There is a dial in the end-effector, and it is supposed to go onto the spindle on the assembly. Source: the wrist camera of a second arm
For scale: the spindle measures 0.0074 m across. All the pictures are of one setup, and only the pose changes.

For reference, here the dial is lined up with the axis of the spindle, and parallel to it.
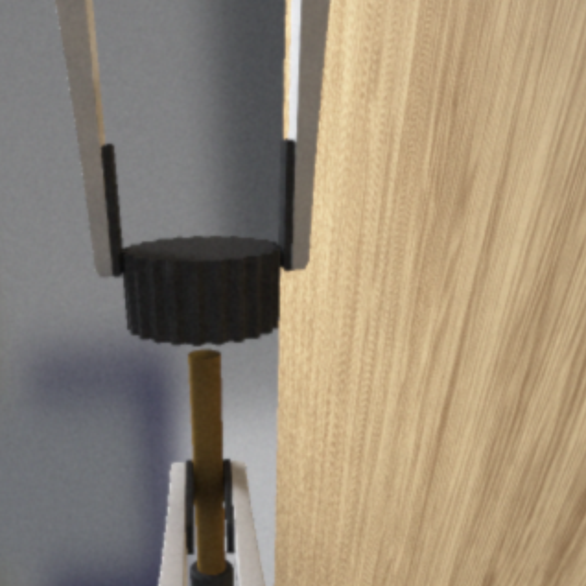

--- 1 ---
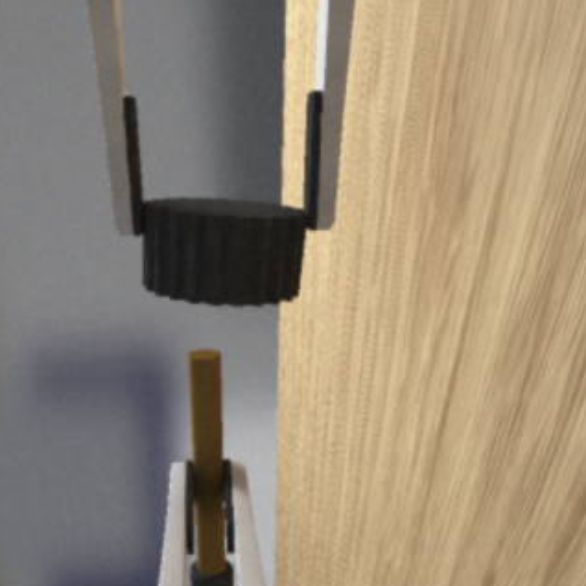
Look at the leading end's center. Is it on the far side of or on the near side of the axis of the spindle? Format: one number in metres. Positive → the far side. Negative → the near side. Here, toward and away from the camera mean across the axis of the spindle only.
-0.0012
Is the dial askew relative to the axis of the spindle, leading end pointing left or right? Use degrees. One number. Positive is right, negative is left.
-4.5
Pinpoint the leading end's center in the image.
[221, 288]

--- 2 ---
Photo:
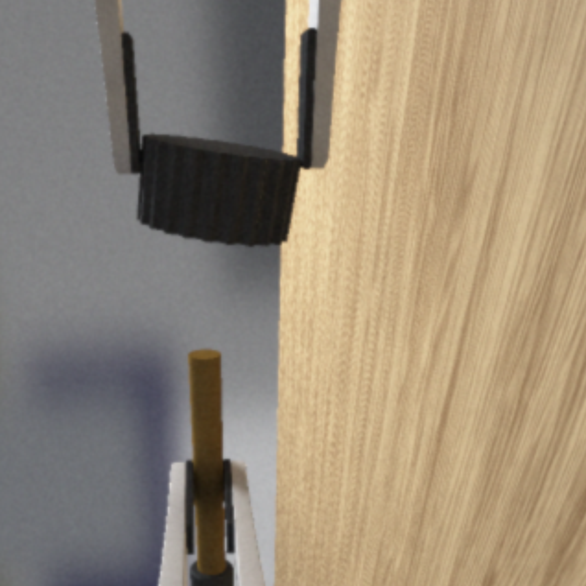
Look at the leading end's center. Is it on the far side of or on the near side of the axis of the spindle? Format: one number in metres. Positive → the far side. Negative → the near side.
0.0100
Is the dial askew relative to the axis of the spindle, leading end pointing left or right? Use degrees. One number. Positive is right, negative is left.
-8.9
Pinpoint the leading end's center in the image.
[213, 228]

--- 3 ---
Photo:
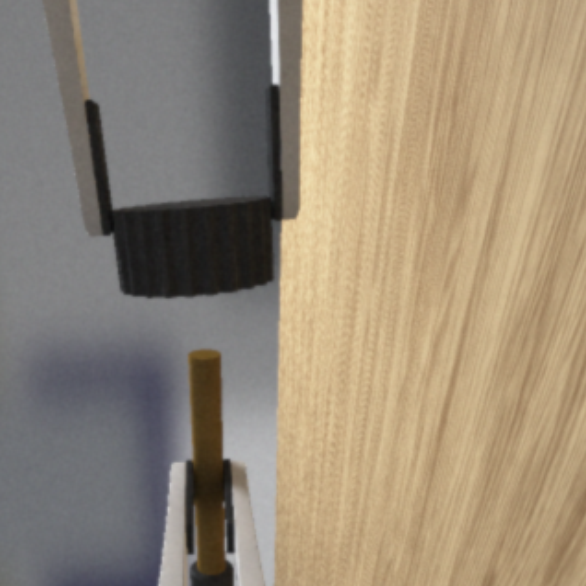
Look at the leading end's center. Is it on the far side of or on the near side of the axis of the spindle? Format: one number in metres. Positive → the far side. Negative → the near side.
0.0026
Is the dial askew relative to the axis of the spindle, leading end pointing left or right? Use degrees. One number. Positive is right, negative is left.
2.9
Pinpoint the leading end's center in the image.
[197, 283]

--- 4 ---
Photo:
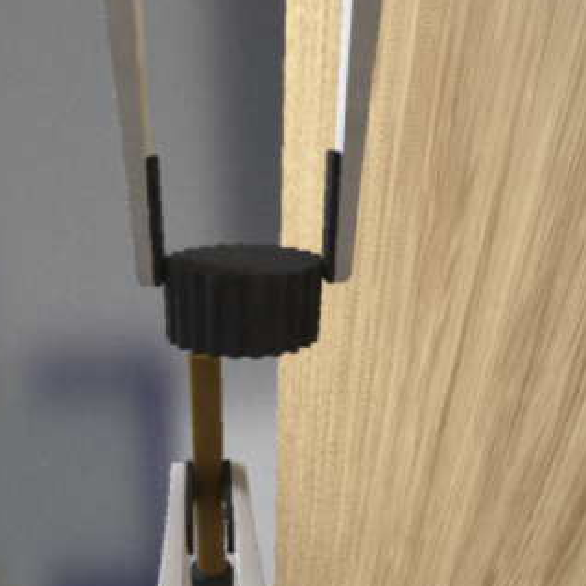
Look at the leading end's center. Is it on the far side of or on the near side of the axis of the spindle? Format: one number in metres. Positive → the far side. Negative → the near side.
-0.0016
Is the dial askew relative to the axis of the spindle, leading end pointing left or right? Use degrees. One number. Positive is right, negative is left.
-0.9
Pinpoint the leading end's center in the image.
[242, 334]

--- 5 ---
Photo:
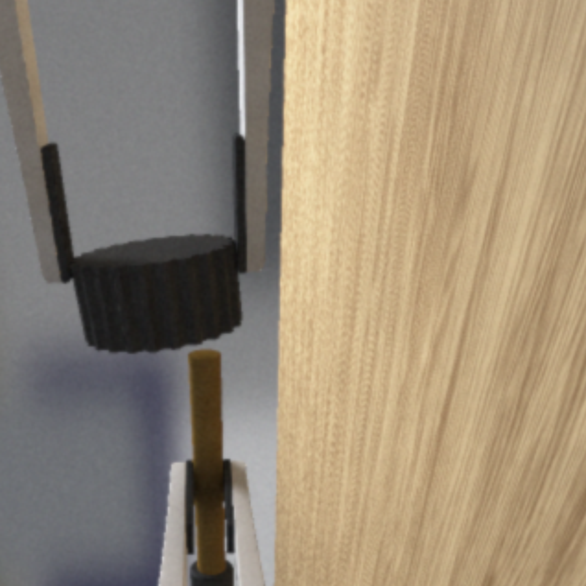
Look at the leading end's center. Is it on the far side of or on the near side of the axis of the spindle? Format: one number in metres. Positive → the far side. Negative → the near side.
-0.0059
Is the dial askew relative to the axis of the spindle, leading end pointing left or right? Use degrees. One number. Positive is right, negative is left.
5.0
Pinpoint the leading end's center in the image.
[164, 329]
